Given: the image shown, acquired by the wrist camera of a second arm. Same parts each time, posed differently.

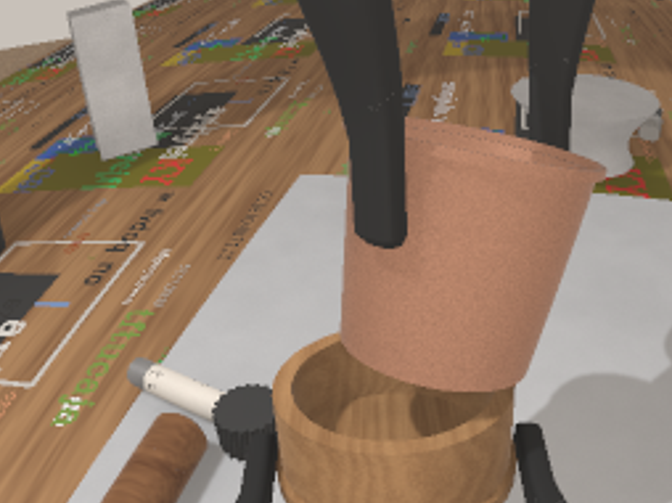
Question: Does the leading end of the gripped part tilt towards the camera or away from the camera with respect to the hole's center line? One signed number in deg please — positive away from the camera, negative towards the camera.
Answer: -7
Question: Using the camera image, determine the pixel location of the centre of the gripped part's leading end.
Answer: (434, 347)

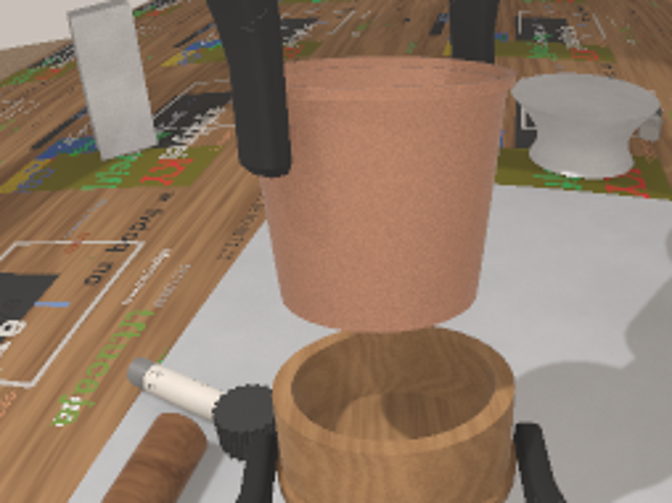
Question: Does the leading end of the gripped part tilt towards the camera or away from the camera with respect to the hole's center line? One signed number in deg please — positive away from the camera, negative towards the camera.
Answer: -1
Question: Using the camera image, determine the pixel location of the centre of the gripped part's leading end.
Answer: (378, 287)

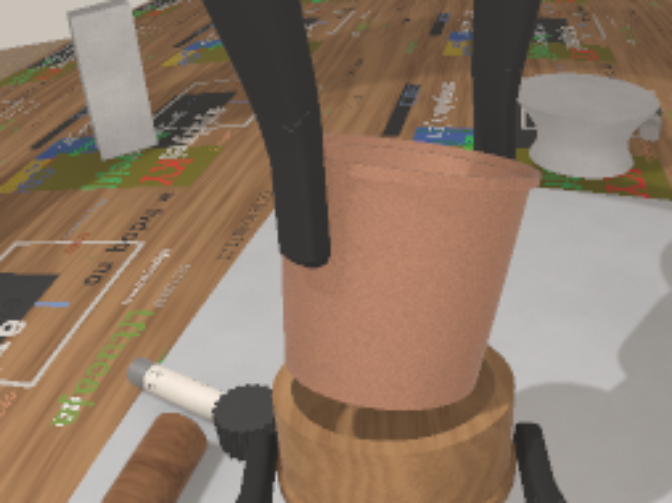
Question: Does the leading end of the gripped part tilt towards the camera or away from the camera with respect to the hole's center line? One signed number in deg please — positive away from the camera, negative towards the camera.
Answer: -7
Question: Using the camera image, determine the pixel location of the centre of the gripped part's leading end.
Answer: (381, 365)

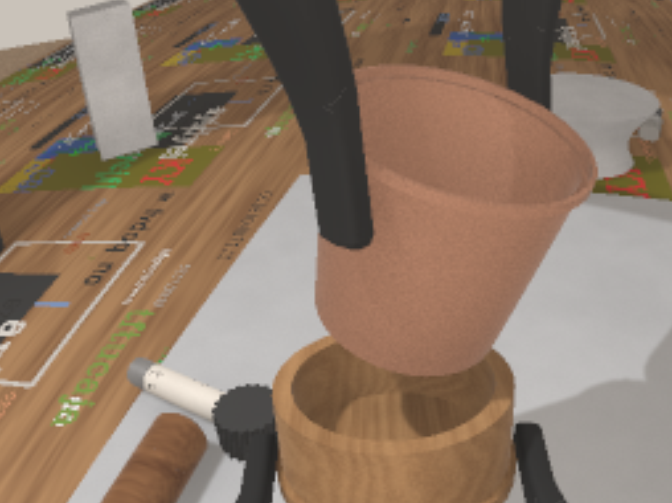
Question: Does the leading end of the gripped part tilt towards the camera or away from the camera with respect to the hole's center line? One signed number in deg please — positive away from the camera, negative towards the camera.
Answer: 15
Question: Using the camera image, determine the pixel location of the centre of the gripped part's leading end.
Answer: (407, 307)

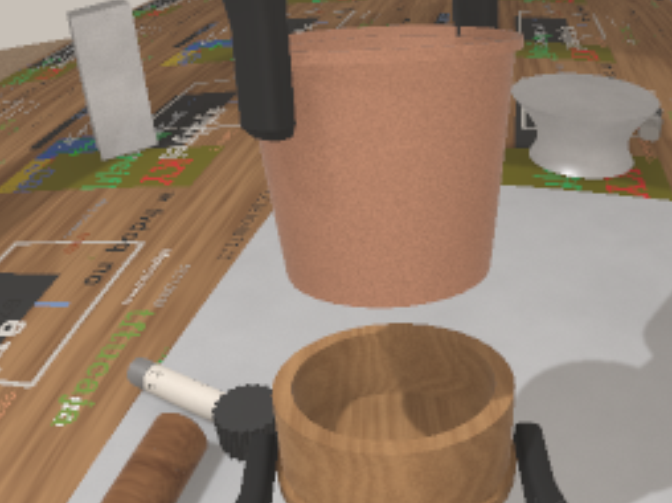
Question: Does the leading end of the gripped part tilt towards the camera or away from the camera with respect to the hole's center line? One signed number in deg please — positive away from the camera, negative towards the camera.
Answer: 0
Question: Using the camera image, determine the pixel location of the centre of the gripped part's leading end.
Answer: (388, 262)

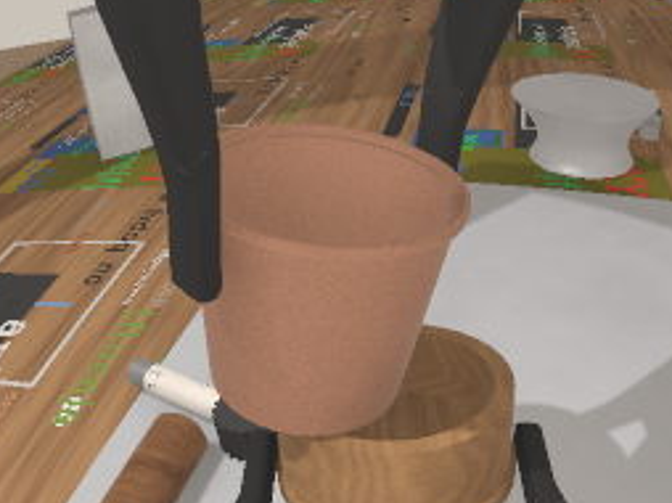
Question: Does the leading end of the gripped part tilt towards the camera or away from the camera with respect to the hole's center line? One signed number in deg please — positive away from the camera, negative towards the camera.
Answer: 9
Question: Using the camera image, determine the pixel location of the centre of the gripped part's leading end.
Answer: (305, 368)

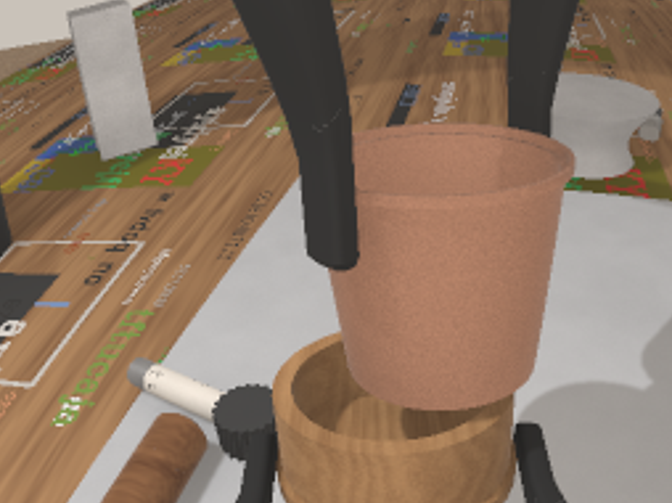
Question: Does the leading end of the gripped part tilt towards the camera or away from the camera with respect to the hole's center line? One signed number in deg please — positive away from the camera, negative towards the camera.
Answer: 1
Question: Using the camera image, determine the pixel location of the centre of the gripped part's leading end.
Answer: (441, 355)

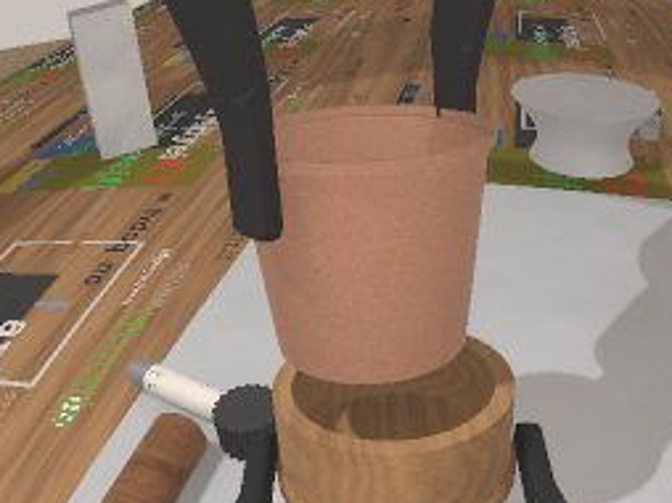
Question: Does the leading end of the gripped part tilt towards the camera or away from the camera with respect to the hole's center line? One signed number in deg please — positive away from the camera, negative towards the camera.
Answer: 0
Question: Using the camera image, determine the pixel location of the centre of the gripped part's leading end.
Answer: (372, 334)
